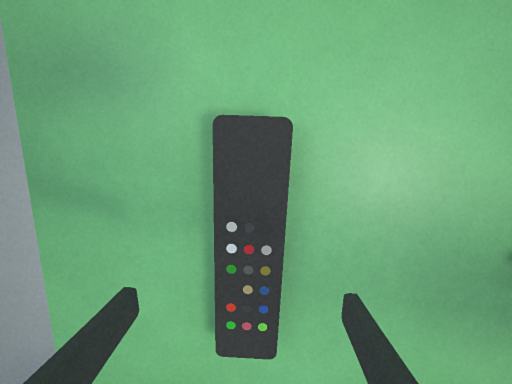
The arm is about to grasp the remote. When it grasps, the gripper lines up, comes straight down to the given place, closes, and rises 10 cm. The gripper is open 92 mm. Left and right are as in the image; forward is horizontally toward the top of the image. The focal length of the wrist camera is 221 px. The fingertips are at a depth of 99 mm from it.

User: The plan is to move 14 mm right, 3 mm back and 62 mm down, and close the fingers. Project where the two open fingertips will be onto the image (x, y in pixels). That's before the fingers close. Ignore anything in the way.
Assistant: [204, 243] and [332, 246]

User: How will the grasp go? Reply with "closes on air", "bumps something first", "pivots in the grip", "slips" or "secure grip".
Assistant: secure grip

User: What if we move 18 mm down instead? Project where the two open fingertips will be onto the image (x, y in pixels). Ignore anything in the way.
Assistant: [156, 275] and [330, 279]

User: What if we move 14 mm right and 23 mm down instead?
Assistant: [185, 270] and [353, 274]
